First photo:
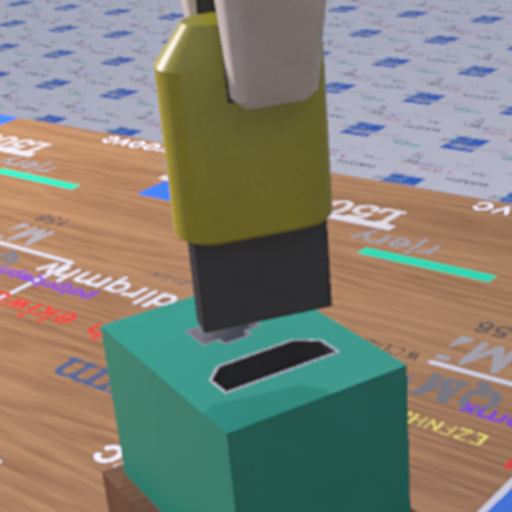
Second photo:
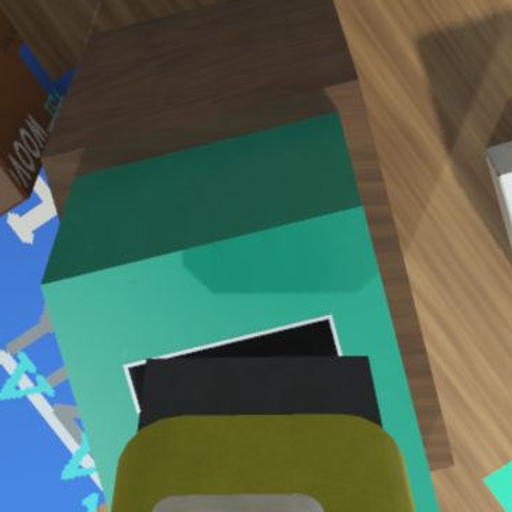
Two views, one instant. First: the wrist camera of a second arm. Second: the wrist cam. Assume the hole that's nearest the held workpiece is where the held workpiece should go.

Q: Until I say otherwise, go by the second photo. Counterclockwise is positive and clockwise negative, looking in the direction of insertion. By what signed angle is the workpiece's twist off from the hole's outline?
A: -14°

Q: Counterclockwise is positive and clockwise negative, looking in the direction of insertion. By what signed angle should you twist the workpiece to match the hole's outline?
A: +14°

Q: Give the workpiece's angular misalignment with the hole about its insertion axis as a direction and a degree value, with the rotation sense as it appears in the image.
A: clockwise 14 deg

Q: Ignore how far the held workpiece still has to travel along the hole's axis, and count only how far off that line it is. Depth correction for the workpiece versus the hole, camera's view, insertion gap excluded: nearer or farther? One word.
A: farther

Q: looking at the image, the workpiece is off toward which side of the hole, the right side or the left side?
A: the right side

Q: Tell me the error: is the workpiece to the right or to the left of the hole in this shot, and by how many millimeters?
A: To the right, 2.1 millimeters

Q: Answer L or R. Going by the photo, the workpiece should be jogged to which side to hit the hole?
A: L
